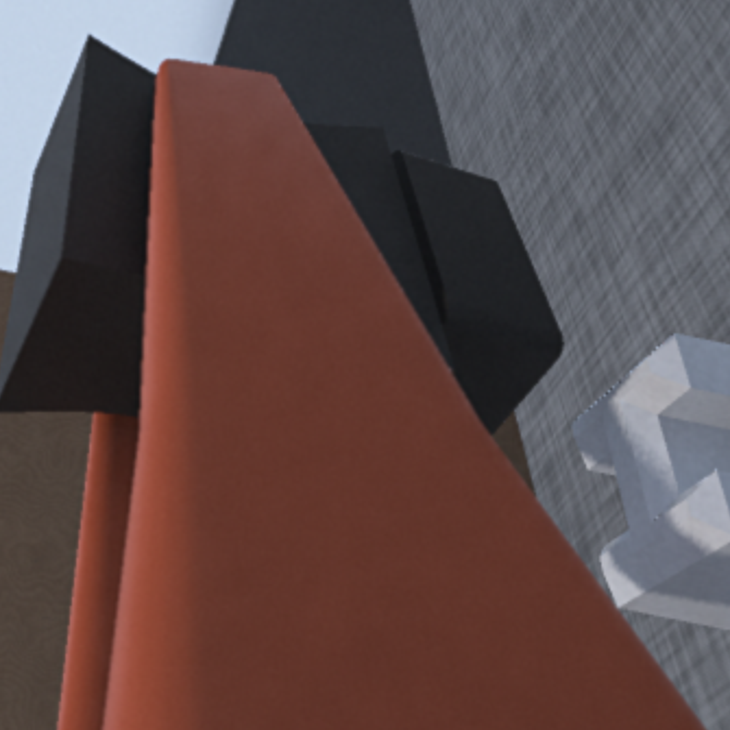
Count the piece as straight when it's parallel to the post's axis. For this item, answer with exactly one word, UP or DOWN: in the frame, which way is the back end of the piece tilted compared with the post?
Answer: UP
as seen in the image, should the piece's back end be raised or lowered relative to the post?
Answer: it should be lowered.
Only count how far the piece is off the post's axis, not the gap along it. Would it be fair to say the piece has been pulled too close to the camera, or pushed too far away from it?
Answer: pushed
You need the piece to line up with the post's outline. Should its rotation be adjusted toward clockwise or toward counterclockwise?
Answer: It should be adjusted toward clockwise.
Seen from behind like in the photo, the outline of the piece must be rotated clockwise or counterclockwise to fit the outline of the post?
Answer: clockwise
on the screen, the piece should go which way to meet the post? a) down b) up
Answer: a
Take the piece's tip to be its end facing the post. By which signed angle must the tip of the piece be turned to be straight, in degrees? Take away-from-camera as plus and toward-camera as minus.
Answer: -7°
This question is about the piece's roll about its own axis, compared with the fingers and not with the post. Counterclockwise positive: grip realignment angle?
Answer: +6°
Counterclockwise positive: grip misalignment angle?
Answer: -6°
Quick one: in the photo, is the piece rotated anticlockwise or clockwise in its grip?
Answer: It's rotated clockwise in its grip.
